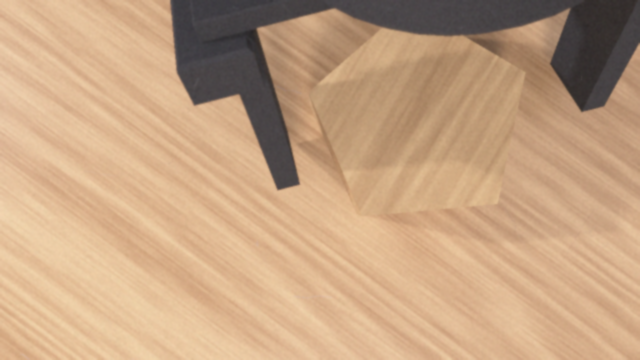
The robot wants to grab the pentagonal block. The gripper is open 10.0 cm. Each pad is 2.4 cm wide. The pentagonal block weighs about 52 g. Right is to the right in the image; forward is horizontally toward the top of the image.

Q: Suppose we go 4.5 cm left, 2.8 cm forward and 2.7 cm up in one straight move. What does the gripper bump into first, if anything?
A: Nothing
